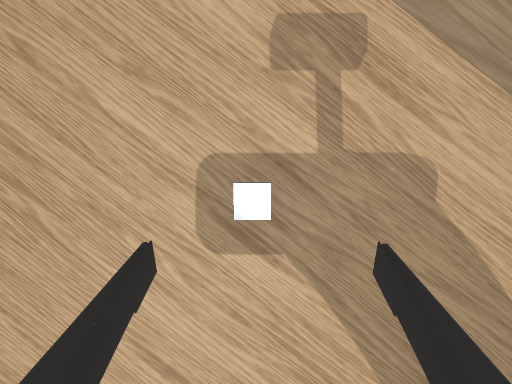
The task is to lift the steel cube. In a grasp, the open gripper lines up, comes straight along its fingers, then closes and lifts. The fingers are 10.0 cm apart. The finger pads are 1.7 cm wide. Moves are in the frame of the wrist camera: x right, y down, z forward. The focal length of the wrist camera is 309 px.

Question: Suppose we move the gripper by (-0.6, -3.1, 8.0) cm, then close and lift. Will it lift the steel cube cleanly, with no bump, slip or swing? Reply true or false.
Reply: true
